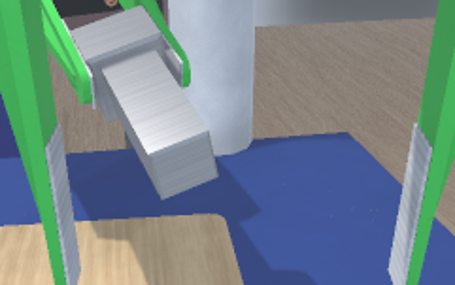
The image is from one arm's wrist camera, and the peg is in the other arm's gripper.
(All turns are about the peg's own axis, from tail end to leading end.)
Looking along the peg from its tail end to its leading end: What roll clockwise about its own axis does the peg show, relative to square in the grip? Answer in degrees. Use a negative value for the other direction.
13

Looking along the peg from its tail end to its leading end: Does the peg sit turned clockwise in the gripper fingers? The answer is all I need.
Yes

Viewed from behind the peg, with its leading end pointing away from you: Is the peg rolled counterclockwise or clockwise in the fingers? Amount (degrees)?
Clockwise, 13°
